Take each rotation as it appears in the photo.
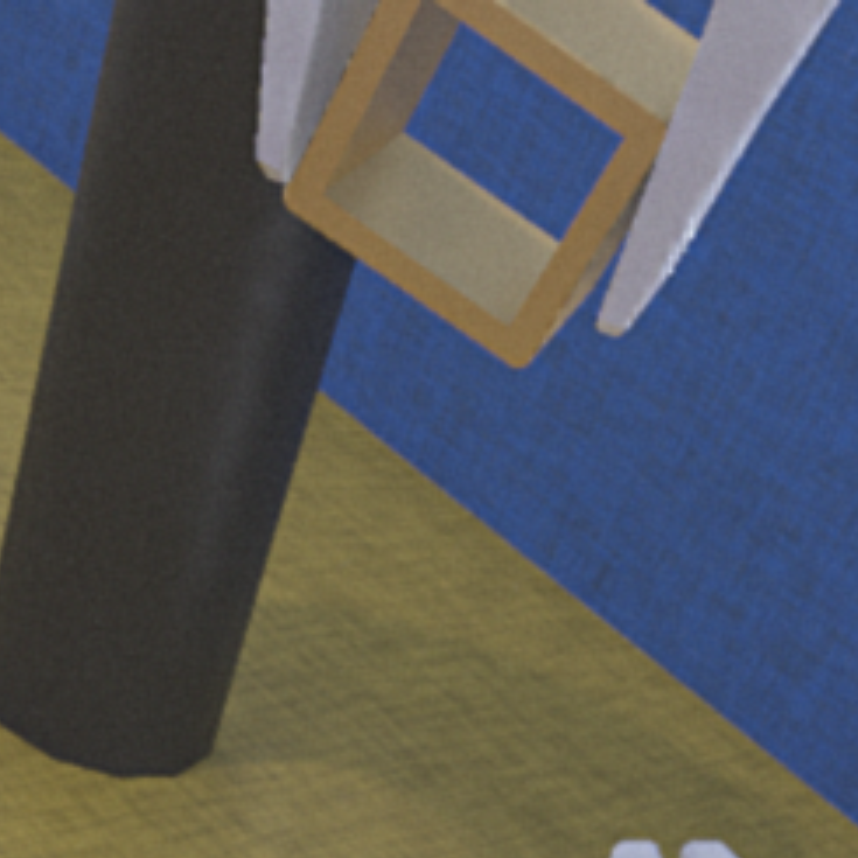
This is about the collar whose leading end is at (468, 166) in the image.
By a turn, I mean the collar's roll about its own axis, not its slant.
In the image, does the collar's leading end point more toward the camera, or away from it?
toward
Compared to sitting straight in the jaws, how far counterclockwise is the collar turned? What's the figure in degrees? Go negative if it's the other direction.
-11
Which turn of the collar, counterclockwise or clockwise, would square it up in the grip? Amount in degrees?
counterclockwise, 11°
